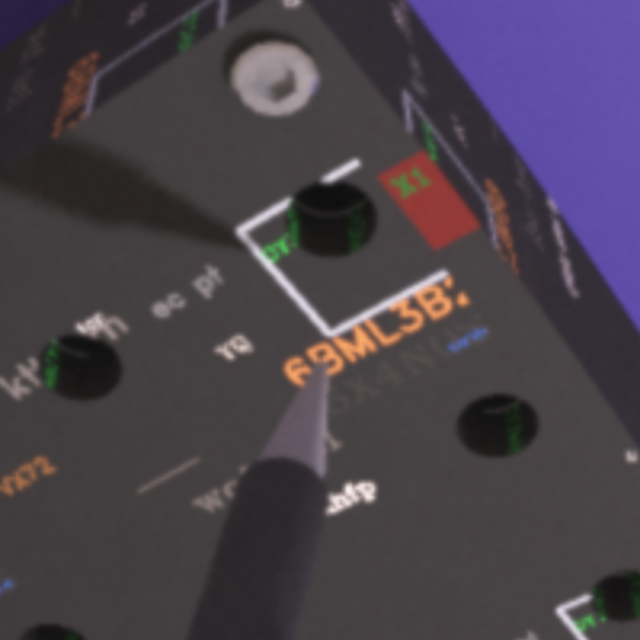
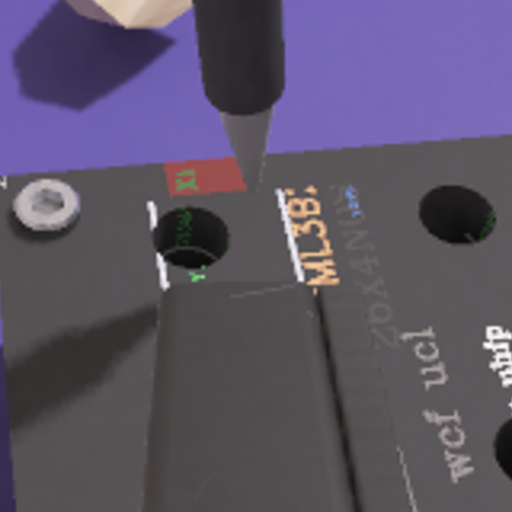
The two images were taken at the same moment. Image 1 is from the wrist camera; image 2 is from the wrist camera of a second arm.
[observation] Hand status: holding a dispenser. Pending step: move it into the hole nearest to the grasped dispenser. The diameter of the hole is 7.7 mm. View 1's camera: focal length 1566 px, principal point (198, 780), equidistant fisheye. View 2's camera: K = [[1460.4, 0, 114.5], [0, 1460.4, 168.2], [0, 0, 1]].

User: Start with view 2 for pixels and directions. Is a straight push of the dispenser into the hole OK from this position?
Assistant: No. Tilt the dispenser's back end 6.7° to the right and 8.0° further from the camera, pivoting on its leading end. Shift the dispenser 5 mm to the left and 3 mm further from the camera. Then push it straight in.
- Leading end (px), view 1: (321, 366)
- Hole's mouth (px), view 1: (331, 219)
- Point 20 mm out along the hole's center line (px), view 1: (335, 367)
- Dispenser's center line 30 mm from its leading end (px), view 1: (245, 624)
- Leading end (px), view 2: (252, 188)
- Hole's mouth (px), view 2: (191, 237)
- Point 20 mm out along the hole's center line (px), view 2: (203, 100)
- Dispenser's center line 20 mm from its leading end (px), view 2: (241, 56)
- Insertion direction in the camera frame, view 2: [-0.01, 0.64, 0.77]
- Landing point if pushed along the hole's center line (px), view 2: (242, 267)
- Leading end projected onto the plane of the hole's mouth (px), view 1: (319, 278)
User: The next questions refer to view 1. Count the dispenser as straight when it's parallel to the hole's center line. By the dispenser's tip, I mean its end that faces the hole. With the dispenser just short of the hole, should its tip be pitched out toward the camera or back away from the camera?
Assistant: Out toward the camera
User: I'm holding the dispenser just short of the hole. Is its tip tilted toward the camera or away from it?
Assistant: Away from the camera.
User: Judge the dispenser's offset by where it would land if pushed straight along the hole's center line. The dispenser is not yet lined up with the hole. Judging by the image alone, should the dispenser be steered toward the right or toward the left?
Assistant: Toward the right
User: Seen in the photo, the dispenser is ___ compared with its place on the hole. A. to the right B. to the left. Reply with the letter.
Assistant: B
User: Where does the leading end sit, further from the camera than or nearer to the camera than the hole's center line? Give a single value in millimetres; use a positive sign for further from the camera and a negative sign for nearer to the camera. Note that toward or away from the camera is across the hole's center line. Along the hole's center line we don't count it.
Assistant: 6
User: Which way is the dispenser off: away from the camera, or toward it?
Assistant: away
